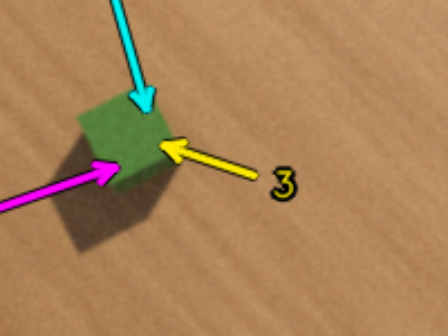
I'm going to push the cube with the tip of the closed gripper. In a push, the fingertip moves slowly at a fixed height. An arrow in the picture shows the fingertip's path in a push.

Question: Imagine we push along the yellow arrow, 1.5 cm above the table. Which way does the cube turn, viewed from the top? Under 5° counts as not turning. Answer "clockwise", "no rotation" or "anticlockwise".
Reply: no rotation
